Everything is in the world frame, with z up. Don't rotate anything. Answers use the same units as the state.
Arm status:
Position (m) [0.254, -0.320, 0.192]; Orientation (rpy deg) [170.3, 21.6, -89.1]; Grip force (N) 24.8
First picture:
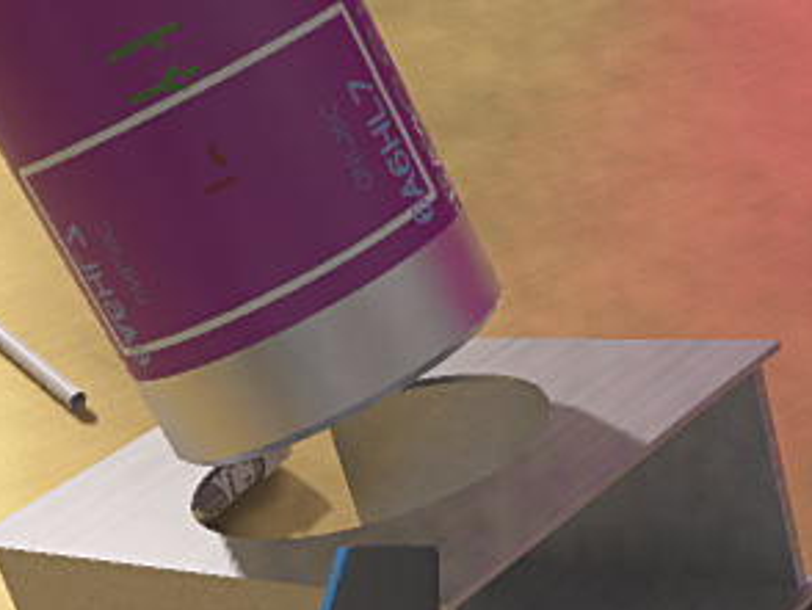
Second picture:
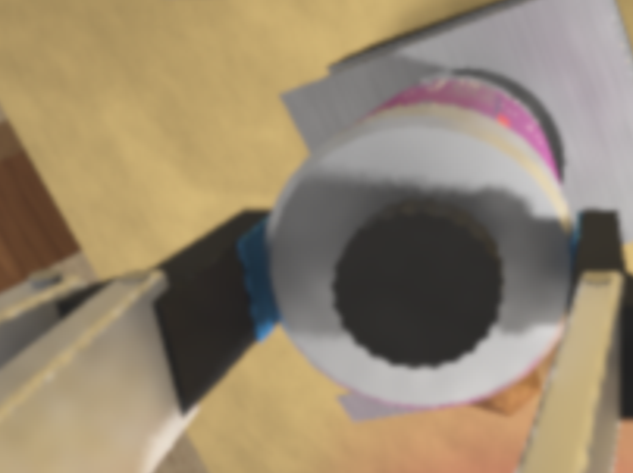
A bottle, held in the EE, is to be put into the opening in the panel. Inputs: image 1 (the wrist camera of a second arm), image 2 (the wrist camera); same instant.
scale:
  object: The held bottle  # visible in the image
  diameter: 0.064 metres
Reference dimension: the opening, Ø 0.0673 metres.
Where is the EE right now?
[0.254, -0.320, 0.192]
